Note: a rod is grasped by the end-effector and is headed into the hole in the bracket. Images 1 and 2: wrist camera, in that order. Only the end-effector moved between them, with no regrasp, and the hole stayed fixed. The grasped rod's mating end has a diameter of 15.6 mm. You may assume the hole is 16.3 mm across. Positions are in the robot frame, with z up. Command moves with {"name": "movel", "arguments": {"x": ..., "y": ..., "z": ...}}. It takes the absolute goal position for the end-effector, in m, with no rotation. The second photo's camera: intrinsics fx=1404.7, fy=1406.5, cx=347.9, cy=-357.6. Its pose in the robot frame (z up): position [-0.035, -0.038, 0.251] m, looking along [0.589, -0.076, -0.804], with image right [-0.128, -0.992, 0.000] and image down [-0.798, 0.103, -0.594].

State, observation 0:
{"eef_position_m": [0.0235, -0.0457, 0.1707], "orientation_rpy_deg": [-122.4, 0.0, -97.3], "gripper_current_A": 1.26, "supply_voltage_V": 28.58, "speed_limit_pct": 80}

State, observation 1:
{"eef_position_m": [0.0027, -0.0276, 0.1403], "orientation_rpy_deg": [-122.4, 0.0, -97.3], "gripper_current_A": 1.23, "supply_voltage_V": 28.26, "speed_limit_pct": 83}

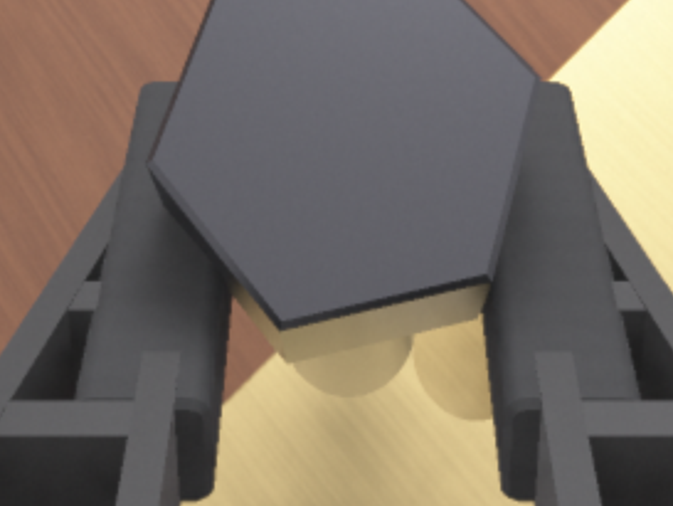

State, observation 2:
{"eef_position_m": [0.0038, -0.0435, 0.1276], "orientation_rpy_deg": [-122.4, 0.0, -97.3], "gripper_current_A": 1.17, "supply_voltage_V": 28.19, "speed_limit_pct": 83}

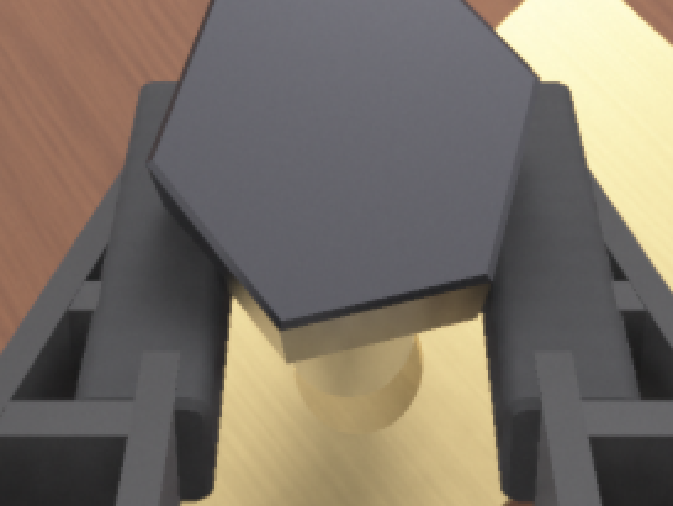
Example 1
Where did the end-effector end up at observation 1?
[0.0027, -0.0276, 0.1403]
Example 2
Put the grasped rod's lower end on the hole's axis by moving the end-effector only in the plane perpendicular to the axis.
{"name": "movel", "arguments": {"x": 0.0029, "y": -0.0446, "z": 0.1276}}
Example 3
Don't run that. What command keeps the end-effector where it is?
{"name": "movel", "arguments": {"x": 0.0038, "y": -0.0435, "z": 0.1276}}
